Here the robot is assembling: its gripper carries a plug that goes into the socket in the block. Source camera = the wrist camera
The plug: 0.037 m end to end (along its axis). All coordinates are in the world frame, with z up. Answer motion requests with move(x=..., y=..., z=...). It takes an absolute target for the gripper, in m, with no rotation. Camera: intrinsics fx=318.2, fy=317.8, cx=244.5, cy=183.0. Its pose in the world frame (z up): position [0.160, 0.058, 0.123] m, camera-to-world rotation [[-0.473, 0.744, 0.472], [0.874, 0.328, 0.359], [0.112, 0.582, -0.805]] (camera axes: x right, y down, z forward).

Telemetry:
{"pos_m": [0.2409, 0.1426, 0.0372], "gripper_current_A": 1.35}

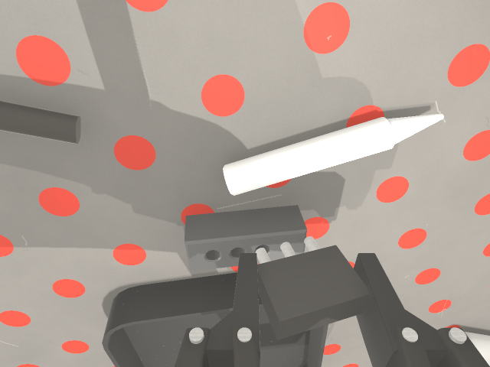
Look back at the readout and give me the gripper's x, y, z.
[0.2409, 0.1426, 0.0372]
